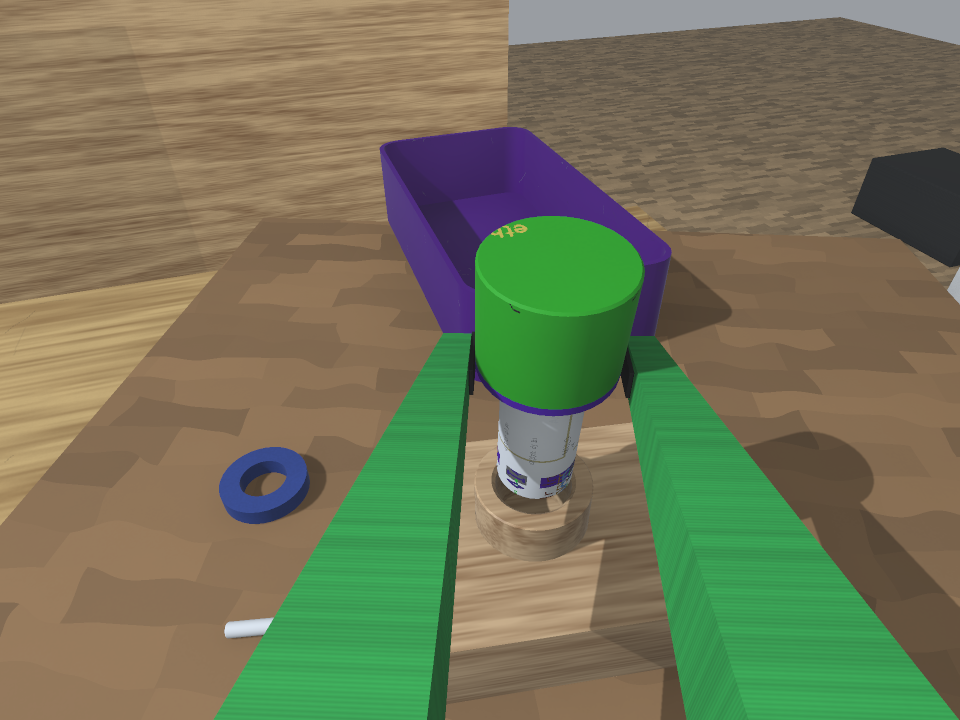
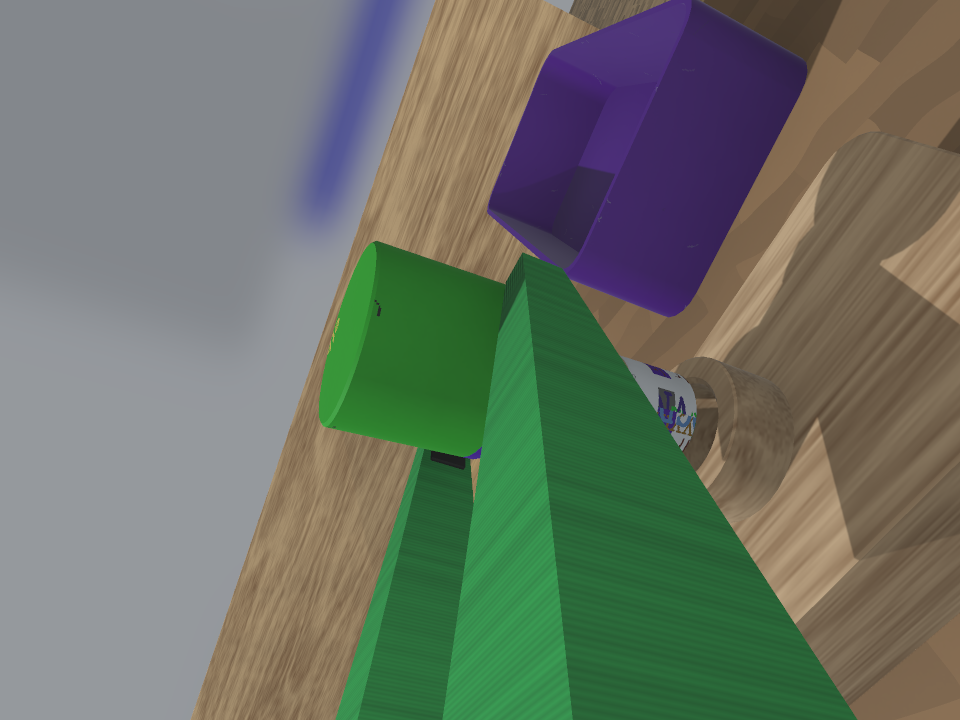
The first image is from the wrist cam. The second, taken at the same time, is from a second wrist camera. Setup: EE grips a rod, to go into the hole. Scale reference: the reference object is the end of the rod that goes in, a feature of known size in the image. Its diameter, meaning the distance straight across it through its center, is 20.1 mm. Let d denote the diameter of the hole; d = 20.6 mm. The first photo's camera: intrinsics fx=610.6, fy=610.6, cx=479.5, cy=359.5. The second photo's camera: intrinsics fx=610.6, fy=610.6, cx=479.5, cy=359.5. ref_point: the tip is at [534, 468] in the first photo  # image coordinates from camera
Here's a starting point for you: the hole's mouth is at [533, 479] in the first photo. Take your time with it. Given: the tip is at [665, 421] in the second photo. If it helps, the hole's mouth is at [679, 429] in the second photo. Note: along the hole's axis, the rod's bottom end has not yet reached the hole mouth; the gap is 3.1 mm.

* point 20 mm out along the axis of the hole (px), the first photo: [536, 426]
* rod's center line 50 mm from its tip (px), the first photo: [551, 328]
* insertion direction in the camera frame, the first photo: [0.01, 0.78, 0.62]
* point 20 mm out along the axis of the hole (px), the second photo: [595, 401]
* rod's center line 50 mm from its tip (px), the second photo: [441, 358]
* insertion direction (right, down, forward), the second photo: [0.91, 0.31, 0.27]
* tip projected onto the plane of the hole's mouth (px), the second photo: [678, 425]
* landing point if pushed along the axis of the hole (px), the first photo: [533, 476]
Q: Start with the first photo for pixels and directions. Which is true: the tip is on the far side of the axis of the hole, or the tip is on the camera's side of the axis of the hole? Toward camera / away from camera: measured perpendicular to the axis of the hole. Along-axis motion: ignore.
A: far side
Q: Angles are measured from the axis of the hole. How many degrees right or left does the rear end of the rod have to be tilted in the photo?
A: 2° left.
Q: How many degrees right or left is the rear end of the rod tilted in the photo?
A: 2° right.
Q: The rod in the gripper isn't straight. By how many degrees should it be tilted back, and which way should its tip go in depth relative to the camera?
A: 6°, tip toward the camera
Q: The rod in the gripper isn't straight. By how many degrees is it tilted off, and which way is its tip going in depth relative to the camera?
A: 6°, tip away from the camera
